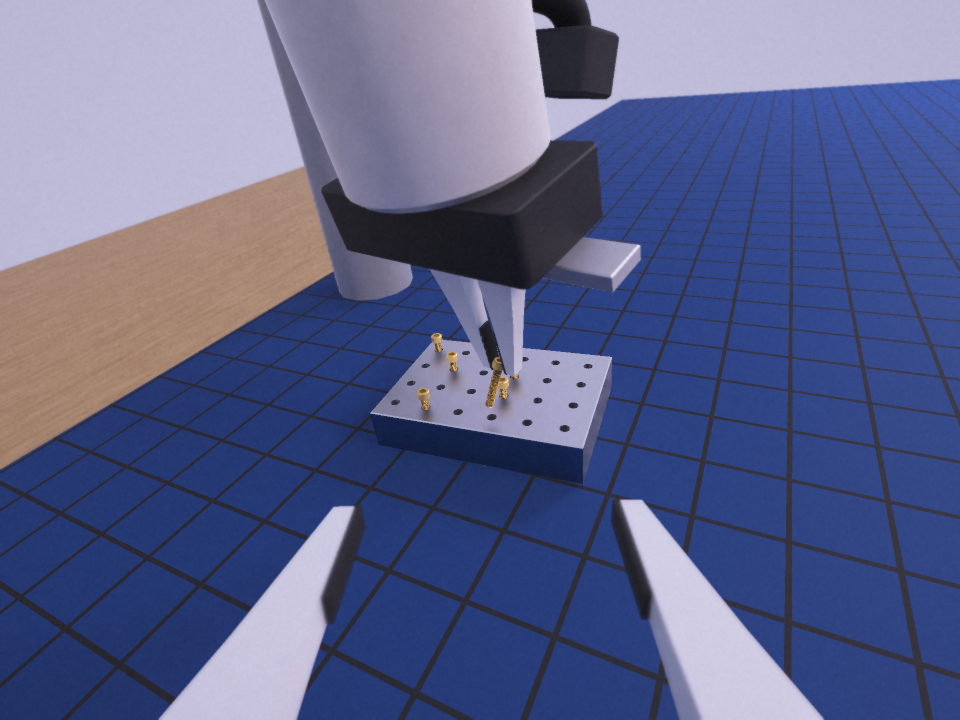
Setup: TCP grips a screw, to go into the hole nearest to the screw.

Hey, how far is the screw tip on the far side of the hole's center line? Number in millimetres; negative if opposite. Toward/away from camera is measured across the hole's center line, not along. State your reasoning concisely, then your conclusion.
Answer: Leading end at (489, 405), hole at (491, 417)
Gap along the axis ≈ 7.5 mm
Pushed straight in, it lands at (490, 418)
Its miss has a component of 0.7 px nearer to the camera
Scale that way ≈ 1.3 px/mm
Offset = 0.7 / 1.3 = 0.5 mm
Final answer: -0.5
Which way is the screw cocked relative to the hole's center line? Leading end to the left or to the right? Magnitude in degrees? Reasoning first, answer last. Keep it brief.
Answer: Leading end at (489, 405)
20 mm back along its center line: (498, 369)
If it were straight, that would be at (484, 369)
The difference has a component of 13.2 px to the right
At about 2.23 px/mm, that's 13.2 / 2.23 = 5.9 mm
Its tail end leans asin(5.9 / 20) = 17° that way, so its leading end points to the left
Final answer: 17 degrees left
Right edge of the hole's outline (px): (496, 416)
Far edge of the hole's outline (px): (491, 414)
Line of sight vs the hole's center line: 52 degrees
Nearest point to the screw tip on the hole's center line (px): (490, 404)
